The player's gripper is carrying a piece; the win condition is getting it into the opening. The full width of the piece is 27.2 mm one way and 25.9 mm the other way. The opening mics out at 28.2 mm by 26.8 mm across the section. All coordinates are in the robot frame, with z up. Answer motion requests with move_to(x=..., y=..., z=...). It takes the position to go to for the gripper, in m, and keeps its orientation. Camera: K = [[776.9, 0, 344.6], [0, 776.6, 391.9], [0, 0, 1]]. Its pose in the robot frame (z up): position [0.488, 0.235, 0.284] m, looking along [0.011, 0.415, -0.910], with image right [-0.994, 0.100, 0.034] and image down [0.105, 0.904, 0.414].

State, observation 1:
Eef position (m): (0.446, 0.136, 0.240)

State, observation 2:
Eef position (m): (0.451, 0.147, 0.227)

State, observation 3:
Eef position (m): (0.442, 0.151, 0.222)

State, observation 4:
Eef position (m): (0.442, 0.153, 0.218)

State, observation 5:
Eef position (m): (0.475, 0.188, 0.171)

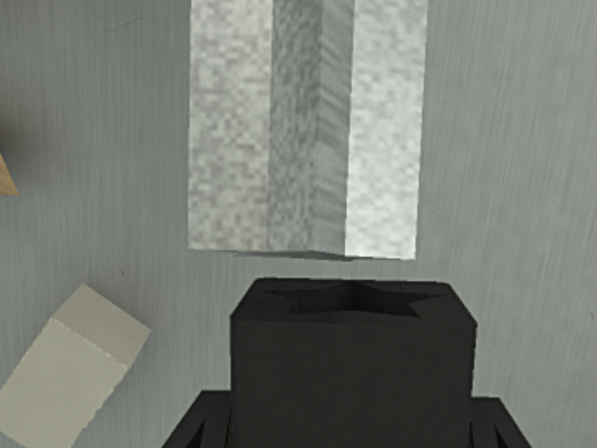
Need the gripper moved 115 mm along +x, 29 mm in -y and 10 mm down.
move_to(x=0.590, y=0.159, z=0.161)
